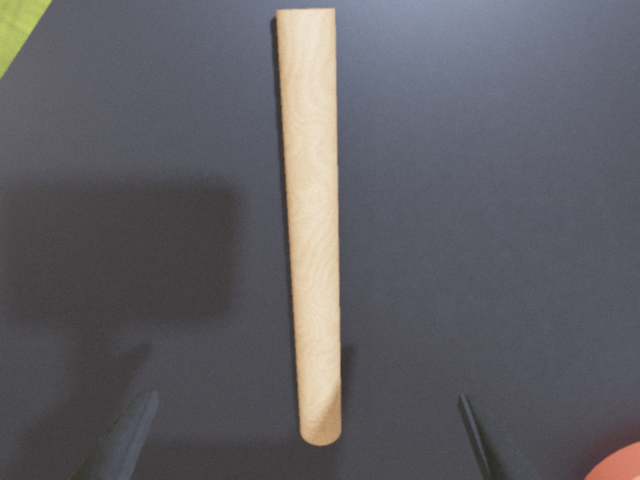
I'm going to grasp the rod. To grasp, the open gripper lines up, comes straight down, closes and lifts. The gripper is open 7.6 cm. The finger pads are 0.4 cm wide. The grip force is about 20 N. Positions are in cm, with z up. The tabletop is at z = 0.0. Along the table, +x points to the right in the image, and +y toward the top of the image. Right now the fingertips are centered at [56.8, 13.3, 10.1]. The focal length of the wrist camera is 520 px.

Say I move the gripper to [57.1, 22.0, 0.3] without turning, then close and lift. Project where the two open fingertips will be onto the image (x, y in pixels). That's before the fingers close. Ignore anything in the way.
[210, 10] and [425, 14]

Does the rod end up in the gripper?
Yes.
